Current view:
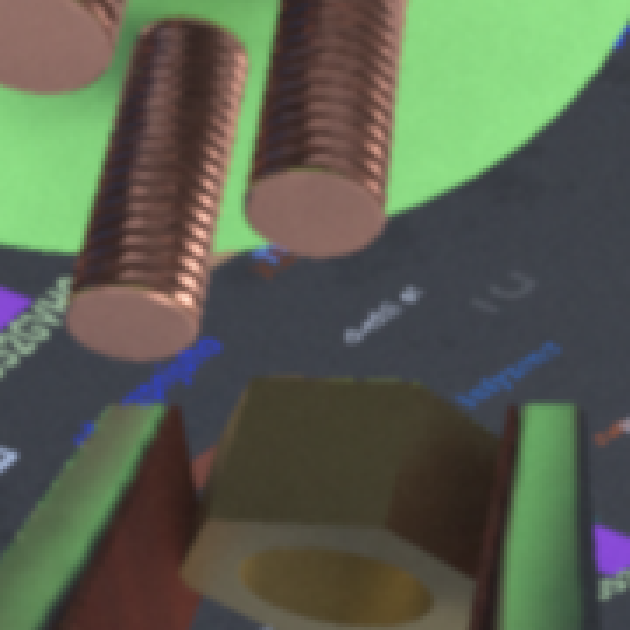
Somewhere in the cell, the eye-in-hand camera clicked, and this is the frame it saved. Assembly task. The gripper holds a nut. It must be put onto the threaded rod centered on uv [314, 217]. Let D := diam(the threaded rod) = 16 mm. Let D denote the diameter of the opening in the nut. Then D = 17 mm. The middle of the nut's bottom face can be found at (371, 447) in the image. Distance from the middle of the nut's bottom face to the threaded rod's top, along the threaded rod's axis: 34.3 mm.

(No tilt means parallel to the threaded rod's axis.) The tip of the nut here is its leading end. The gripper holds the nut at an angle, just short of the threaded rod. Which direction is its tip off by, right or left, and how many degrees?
Right, 7 degrees
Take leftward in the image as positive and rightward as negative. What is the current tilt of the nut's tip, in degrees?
-7°
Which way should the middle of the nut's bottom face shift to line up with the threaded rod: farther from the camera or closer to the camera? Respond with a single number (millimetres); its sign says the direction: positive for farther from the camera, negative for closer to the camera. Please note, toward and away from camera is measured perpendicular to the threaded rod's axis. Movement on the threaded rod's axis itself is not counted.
+11
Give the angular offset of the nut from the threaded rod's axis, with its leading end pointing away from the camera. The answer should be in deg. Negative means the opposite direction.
-4
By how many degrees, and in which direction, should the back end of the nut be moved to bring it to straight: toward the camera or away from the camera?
4°, toward the camera
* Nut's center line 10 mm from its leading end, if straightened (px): (361, 548)
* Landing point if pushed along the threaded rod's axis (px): (399, 163)
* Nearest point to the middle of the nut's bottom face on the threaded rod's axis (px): (274, 497)
